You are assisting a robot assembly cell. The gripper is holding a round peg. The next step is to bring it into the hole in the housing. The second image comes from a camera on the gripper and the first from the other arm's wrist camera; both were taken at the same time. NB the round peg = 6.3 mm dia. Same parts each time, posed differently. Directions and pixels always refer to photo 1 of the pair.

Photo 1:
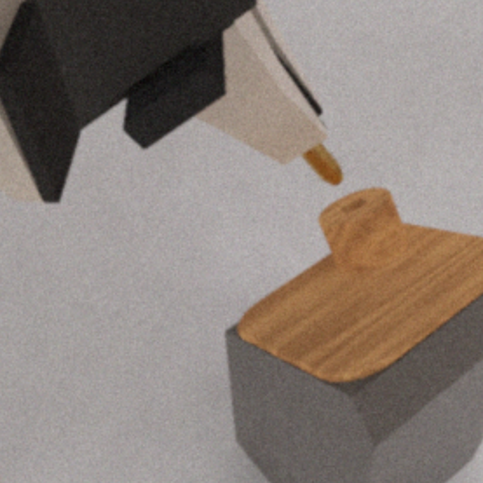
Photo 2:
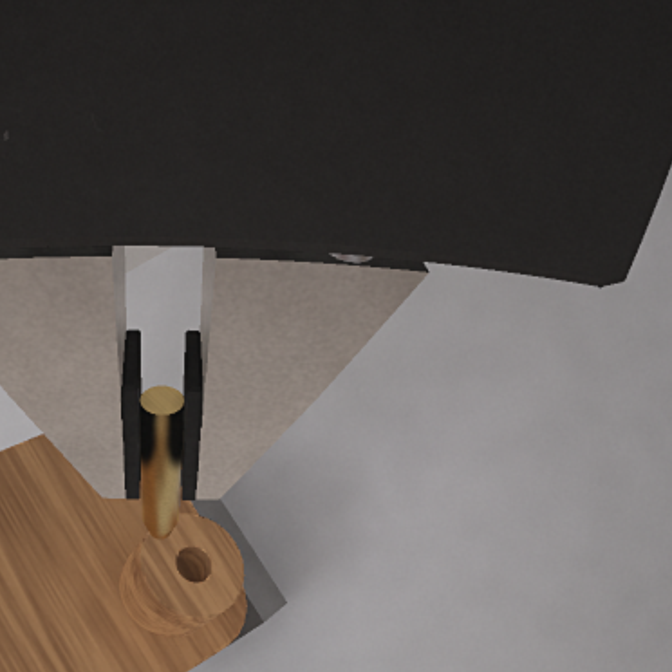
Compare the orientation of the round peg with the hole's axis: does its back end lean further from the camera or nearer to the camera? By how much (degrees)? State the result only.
nearer, 17 deg

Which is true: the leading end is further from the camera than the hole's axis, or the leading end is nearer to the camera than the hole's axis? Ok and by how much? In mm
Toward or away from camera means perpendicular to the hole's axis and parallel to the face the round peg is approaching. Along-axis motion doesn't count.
nearer, 10.9 mm

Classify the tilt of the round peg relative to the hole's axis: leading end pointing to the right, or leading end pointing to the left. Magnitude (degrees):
right, 15 deg

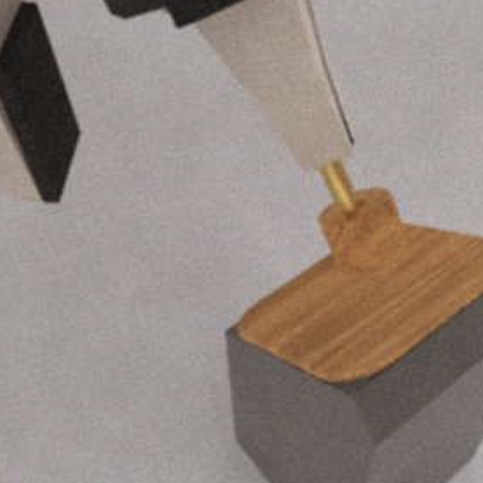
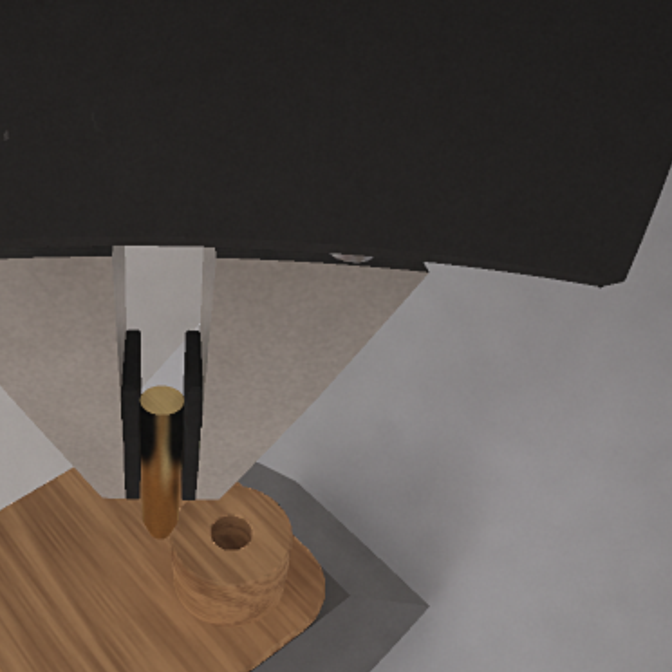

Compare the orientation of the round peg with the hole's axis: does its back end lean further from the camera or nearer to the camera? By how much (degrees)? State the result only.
further, 5 deg

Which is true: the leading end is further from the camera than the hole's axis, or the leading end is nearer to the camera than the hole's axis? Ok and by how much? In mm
nearer, 12.4 mm

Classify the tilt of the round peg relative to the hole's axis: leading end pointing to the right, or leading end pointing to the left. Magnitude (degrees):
right, 2 deg

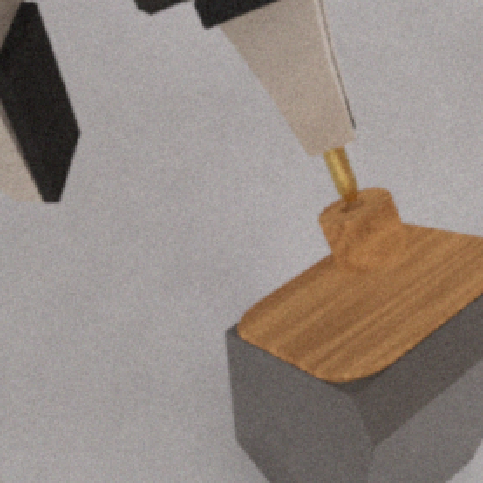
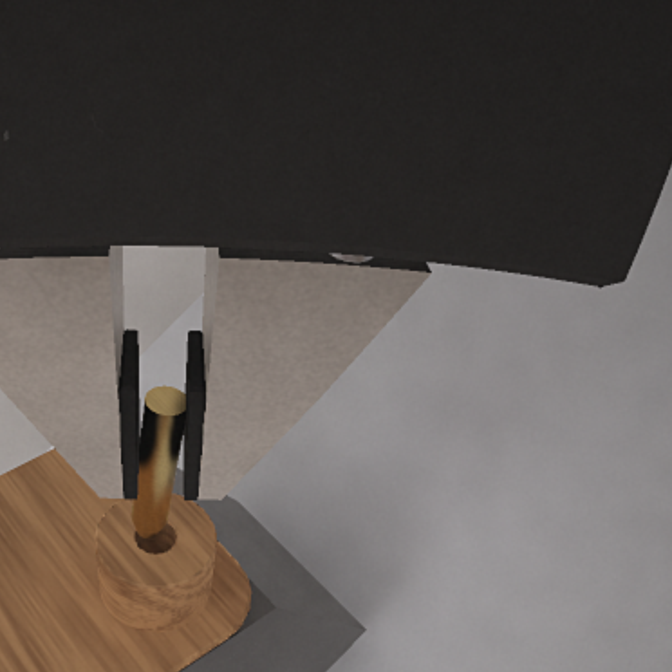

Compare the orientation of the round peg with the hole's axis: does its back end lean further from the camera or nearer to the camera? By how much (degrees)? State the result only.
further, 5 deg

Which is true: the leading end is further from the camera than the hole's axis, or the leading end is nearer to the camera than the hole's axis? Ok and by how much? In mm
nearer, 1.5 mm

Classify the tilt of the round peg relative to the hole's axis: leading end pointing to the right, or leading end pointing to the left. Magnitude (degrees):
left, 1 deg

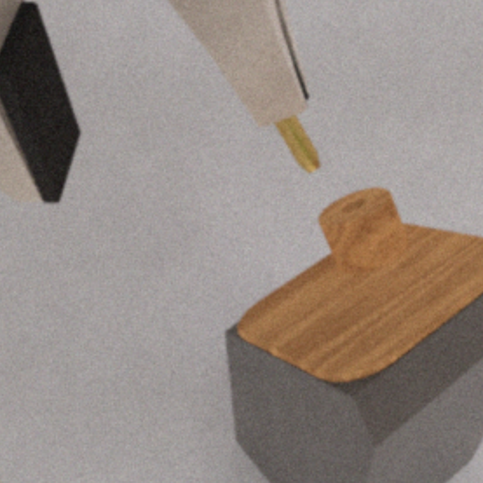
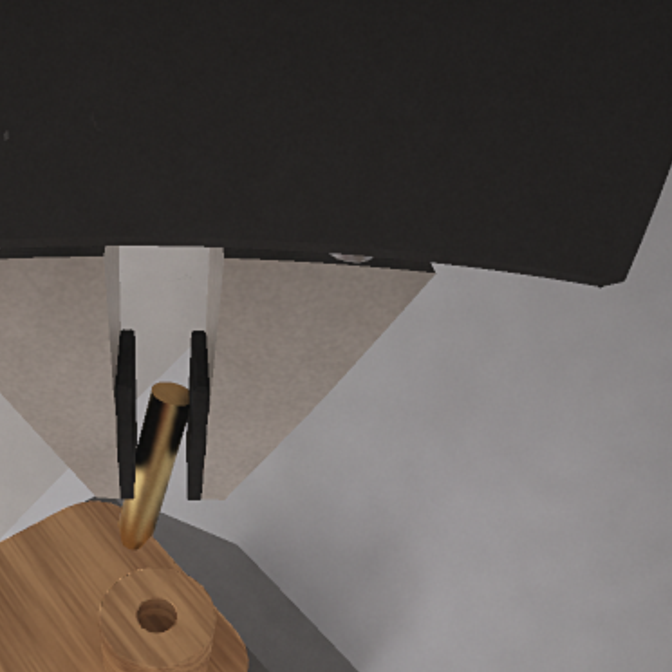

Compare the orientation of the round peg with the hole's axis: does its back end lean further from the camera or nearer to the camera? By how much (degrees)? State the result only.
further, 13 deg

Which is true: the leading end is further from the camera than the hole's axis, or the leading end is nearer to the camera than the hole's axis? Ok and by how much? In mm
nearer, 3.6 mm

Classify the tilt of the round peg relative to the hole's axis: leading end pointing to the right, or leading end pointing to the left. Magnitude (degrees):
right, 8 deg

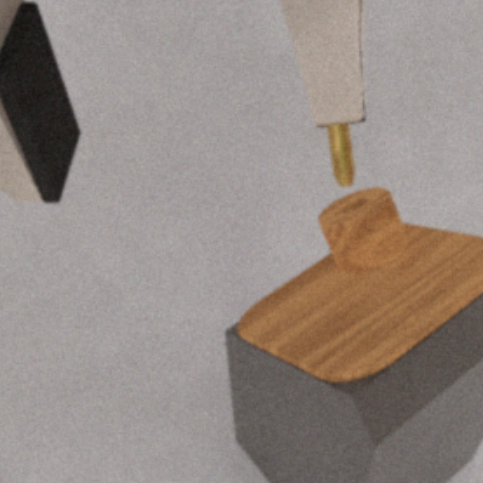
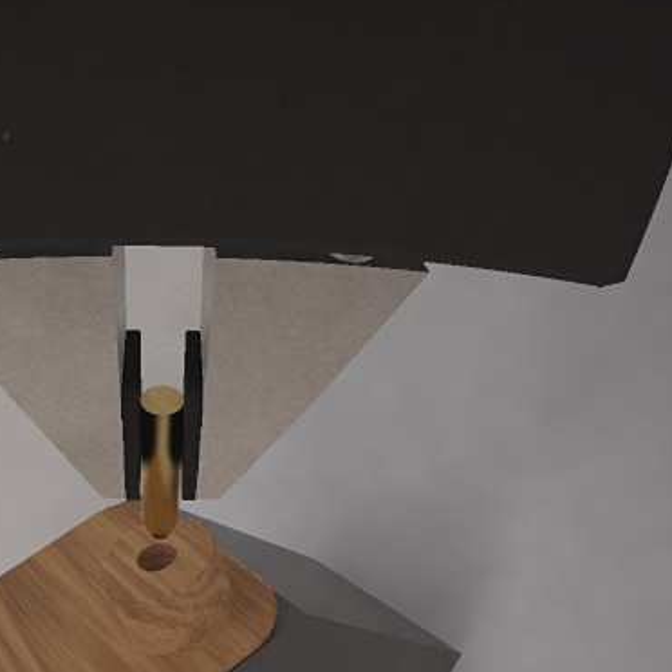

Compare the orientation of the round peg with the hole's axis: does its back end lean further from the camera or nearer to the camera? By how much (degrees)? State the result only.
further, 16 deg

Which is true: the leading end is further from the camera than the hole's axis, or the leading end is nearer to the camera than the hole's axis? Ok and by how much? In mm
further, 2.3 mm

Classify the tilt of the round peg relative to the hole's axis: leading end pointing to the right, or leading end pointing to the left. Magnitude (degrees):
left, 14 deg

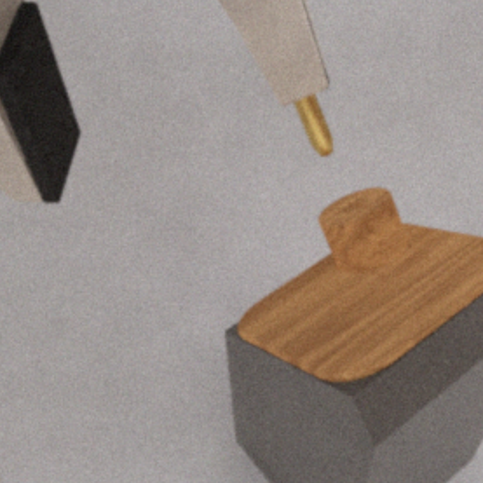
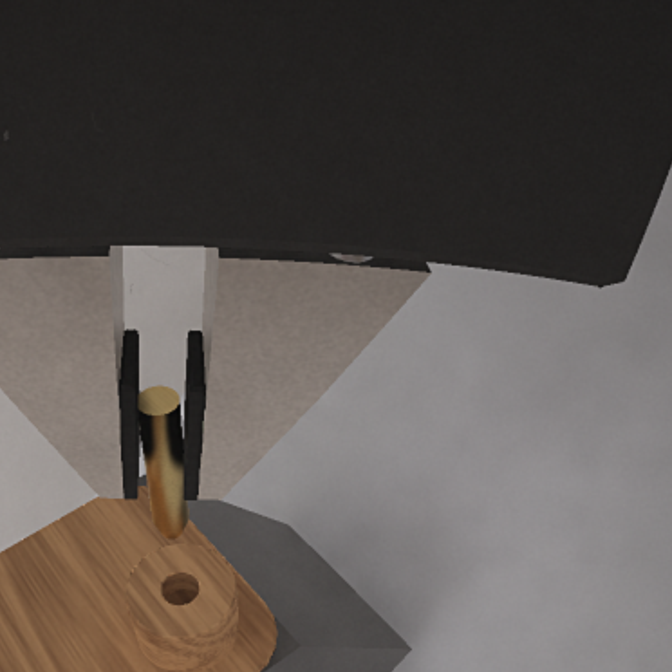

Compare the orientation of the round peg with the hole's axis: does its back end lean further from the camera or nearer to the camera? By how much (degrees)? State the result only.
further, 2 deg

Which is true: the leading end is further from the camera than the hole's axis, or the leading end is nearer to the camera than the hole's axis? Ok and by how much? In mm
further, 0.3 mm

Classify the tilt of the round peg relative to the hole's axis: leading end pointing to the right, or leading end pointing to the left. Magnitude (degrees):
0 deg
